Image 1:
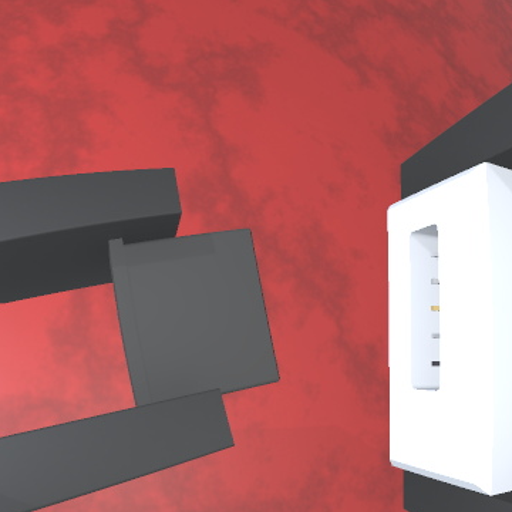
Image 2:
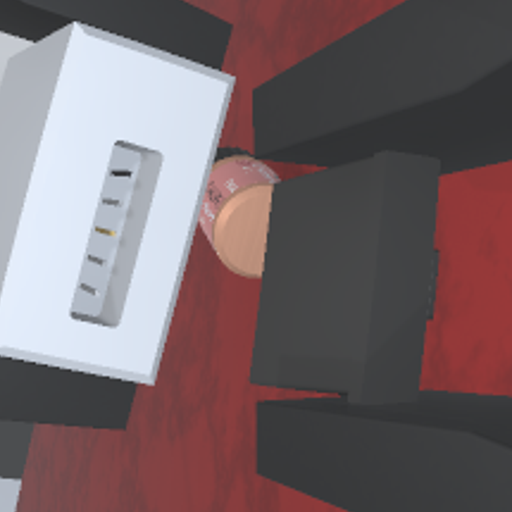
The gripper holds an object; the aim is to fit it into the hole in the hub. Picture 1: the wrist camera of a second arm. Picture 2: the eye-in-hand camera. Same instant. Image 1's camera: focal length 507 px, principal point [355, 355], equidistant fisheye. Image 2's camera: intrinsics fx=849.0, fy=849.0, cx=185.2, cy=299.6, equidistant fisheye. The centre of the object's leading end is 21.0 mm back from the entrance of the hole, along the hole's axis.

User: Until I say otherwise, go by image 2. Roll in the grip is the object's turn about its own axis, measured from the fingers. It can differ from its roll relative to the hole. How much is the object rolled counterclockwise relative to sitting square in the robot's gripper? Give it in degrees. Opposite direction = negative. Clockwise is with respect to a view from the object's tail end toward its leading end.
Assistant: -9
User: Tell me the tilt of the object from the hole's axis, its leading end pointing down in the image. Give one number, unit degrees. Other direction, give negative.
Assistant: 11
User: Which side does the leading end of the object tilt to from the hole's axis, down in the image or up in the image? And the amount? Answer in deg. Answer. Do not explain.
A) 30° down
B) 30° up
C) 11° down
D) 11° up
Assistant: C
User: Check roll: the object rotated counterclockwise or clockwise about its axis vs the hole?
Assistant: Counterclockwise
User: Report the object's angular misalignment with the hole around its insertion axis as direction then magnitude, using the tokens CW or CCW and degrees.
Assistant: CCW 3
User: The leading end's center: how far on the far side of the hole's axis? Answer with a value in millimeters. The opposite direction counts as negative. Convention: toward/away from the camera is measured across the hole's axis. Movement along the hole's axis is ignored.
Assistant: 14.5
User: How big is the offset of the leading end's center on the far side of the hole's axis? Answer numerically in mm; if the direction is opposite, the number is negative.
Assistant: 14.5
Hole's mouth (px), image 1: [424, 307]
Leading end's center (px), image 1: [259, 306]
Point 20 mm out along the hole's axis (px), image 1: [300, 300]
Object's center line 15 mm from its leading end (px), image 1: [165, 323]
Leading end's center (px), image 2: [284, 286]
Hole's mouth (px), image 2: [116, 234]
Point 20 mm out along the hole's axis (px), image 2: [173, 250]
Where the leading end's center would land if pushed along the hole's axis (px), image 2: [209, 264]
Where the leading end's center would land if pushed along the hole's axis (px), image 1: [375, 311]
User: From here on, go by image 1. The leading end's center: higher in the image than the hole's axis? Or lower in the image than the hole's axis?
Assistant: Lower
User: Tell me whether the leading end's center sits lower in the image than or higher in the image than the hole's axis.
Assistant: Lower
